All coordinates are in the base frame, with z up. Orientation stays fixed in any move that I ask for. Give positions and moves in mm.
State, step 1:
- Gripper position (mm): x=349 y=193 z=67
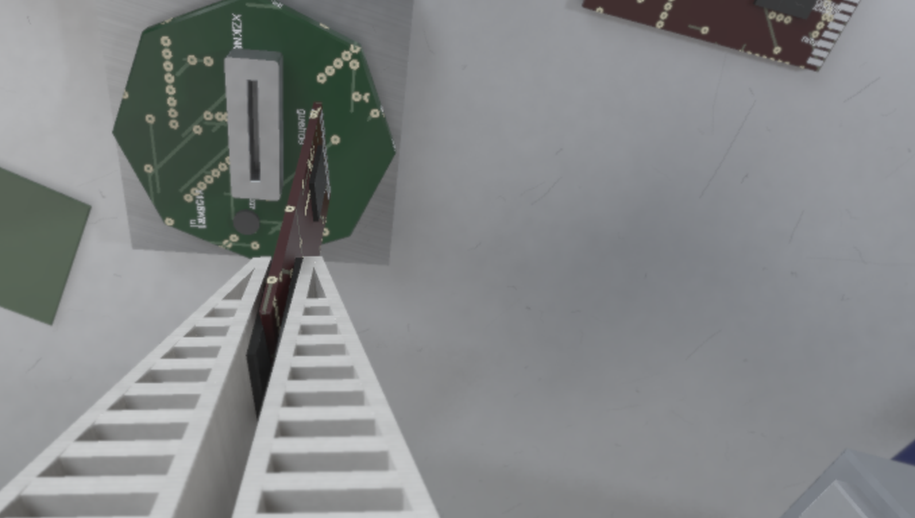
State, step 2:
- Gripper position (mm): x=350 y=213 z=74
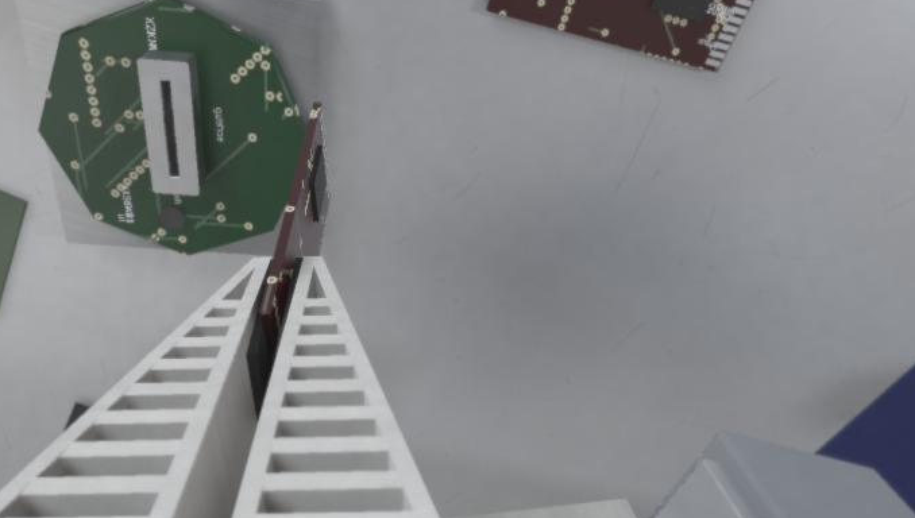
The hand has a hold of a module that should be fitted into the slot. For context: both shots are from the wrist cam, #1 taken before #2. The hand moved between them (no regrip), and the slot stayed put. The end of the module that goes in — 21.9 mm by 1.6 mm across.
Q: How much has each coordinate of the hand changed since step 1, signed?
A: x=1 y=20 z=7
